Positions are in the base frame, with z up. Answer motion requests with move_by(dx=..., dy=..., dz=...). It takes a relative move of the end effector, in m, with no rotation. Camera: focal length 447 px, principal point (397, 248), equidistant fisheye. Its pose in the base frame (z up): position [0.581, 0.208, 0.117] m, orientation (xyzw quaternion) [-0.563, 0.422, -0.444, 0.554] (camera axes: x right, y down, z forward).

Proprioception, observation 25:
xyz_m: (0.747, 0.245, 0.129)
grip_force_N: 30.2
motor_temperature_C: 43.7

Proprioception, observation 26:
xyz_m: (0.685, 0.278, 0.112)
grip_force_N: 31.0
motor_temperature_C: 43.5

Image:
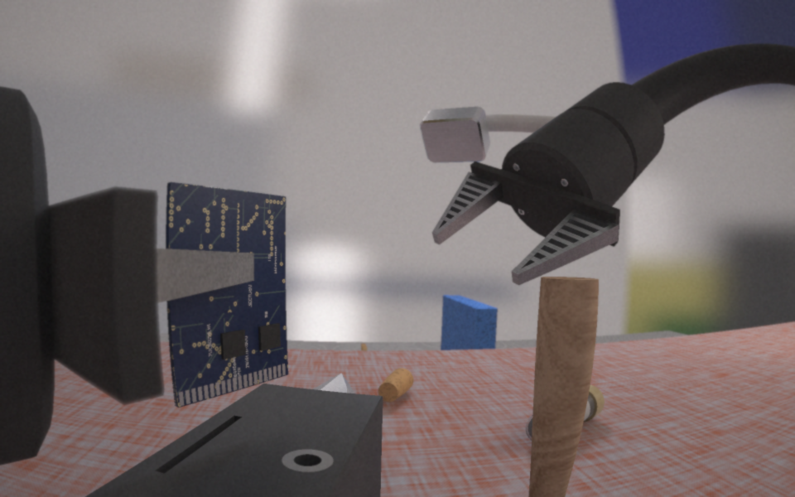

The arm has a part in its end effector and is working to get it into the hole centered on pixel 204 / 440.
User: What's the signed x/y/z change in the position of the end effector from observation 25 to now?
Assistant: (-0.062, 0.033, -0.017)

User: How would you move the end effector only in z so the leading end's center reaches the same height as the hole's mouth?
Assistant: move_by(dx=0.000, dy=0.000, dz=-0.013)

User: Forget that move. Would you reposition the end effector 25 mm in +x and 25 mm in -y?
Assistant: move_by(dx=0.025, dy=-0.025, dz=0.000)

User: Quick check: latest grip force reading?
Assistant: 31.0 N
